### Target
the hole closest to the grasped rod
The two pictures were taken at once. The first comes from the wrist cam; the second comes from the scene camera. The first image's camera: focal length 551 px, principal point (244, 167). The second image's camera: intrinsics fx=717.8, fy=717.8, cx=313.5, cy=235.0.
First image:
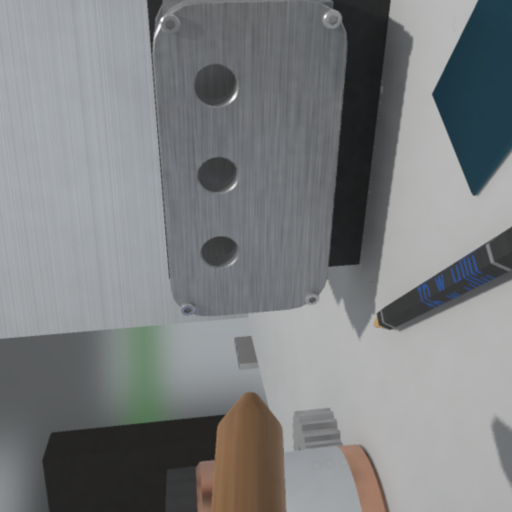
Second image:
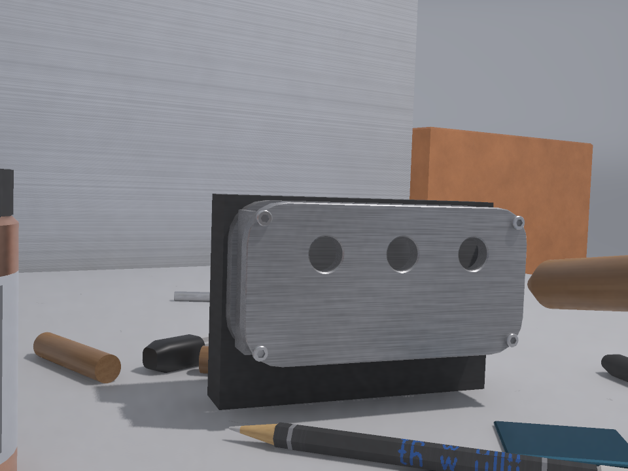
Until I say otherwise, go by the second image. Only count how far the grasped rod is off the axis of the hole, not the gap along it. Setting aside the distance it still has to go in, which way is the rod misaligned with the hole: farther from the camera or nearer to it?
Nearer
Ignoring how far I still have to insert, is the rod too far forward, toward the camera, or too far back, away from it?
It's too far forward.
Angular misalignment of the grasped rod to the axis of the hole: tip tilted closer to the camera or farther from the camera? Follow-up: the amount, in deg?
farther, 2 deg
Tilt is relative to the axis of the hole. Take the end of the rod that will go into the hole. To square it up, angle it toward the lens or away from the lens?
Toward the lens
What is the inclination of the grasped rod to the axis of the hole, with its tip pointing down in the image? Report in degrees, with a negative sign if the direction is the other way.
8
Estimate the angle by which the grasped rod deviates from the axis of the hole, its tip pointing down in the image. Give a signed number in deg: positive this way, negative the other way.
8
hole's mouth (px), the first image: (218, 176)
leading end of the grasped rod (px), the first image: (250, 398)
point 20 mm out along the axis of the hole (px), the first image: (223, 208)
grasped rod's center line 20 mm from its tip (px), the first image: (248, 502)
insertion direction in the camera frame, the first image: [-0.12, -0.46, 0.88]
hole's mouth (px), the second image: (403, 254)
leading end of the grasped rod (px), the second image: (533, 284)
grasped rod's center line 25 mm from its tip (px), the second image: (605, 283)
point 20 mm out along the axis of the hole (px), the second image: (431, 260)
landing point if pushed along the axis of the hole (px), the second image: (388, 253)
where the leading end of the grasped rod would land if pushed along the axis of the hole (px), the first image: (217, 192)
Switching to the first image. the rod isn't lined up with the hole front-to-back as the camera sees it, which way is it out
back, away from the camera
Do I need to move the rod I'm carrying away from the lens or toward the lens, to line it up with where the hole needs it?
I need to move it toward the lens.
